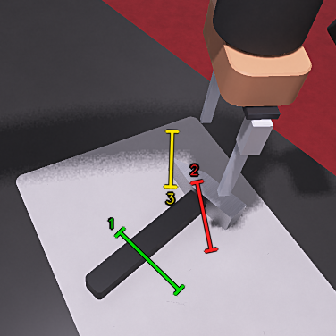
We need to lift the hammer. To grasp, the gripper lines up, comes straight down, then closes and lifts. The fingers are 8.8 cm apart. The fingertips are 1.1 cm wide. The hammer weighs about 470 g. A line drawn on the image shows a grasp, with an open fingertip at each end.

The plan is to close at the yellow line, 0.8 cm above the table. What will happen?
A finger catches its edge, and pushes it aside.
